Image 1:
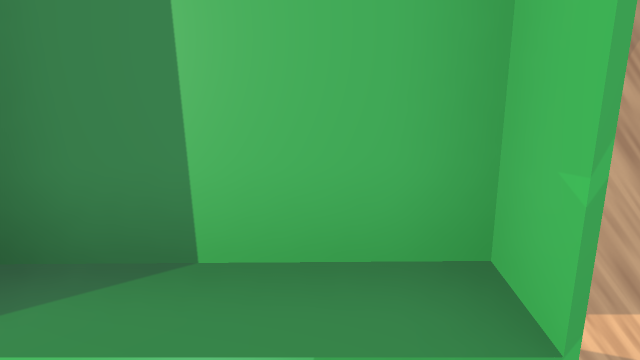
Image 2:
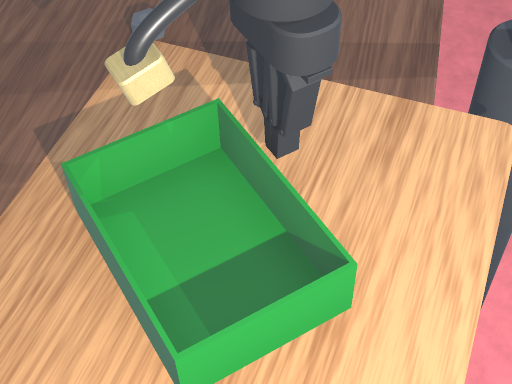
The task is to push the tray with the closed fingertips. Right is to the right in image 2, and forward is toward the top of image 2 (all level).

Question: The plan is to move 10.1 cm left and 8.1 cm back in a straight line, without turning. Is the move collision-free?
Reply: No.
